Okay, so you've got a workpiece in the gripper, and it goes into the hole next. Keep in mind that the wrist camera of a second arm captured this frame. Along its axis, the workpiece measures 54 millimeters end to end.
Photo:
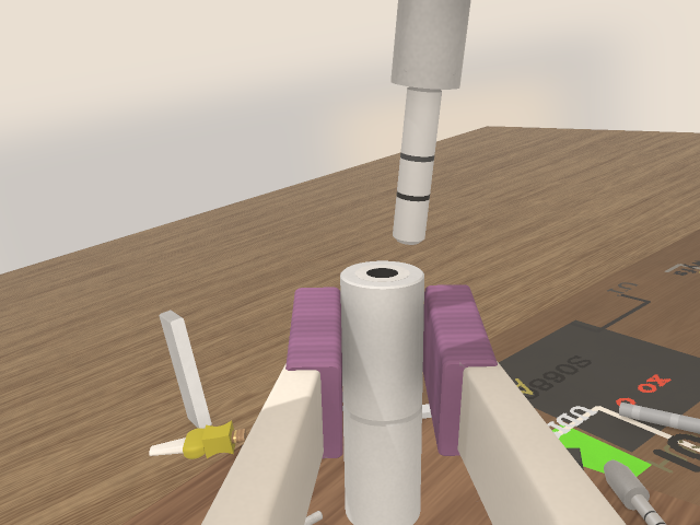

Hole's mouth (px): (382, 273)
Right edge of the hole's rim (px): (398, 273)
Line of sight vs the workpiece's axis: 71 degrees
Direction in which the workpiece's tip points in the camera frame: [-0.07, 0.93, 0.36]
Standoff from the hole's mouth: 1.04 cm
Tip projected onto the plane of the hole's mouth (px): (407, 290)
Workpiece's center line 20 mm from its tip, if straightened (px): (409, 138)

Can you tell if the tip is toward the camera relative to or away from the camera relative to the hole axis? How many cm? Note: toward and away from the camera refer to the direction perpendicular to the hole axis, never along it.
1.12 cm toward

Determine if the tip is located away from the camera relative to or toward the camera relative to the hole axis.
Toward

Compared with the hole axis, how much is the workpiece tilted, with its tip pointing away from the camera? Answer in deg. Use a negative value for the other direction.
3

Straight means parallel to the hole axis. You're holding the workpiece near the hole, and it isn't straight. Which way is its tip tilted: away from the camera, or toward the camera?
away

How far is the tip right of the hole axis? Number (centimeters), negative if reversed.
0.53

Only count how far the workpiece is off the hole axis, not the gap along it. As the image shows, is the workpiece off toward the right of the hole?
Yes

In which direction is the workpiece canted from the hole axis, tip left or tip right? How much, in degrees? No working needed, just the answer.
5 degrees left

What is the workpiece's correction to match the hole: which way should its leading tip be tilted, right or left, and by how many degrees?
Right, 5 degrees
